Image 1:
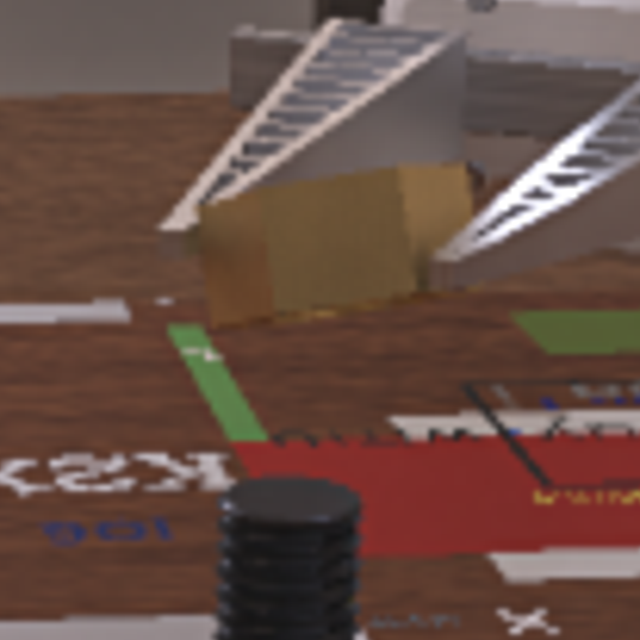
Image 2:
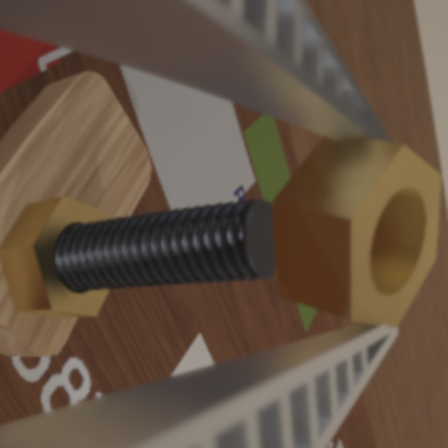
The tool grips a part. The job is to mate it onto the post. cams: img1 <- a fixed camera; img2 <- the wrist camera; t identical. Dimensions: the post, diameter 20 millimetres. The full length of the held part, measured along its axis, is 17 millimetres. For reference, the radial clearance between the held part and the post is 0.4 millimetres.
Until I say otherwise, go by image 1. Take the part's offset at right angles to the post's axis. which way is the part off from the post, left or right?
right
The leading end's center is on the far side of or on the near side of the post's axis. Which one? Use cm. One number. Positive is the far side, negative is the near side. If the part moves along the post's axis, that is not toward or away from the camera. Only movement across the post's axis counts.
1.51
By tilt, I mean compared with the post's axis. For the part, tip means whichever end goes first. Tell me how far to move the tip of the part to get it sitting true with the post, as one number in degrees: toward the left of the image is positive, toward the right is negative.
10.2°
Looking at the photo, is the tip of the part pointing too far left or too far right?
It's pointing too far right.
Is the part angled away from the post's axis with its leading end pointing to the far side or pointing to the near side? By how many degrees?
near side, 17.1°
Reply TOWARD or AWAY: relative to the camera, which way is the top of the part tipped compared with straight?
AWAY
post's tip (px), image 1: (290, 496)
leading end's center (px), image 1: (347, 310)
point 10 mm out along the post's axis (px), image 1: (292, 424)
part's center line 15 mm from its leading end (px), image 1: (331, 200)
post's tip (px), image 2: (267, 238)
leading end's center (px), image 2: (325, 223)
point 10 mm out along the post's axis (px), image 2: (305, 235)
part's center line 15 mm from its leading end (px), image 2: (390, 239)
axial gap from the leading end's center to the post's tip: 2.17 cm
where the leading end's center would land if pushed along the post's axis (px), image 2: (231, 232)
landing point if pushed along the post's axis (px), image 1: (342, 463)
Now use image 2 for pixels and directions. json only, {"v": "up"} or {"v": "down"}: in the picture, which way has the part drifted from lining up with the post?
{"v": "up"}
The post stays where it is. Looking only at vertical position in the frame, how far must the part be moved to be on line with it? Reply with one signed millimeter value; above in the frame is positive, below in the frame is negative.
-2.2 mm
